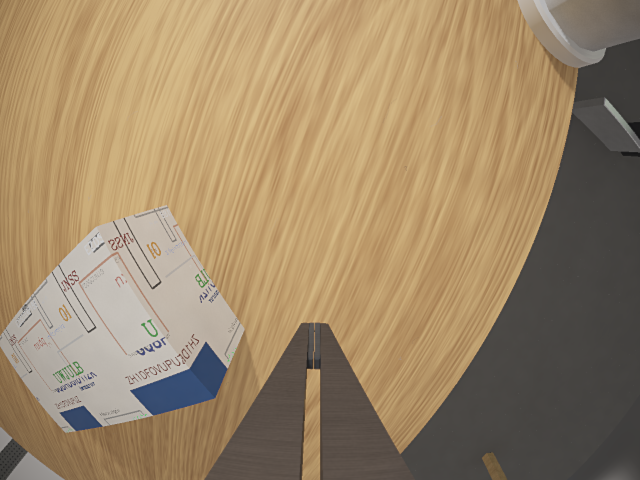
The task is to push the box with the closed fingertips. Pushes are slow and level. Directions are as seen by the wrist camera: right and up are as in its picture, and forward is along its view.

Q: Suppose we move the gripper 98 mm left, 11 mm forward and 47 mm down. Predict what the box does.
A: It slides, and turns clockwise by about 10° (seen from above).

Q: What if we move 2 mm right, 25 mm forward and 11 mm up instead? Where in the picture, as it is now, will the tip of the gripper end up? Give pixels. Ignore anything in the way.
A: (318, 293)

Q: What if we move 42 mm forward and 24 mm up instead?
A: (315, 264)

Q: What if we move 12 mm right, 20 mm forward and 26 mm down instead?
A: (338, 362)

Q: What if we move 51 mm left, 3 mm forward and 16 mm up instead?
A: (204, 286)

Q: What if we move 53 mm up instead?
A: (314, 205)
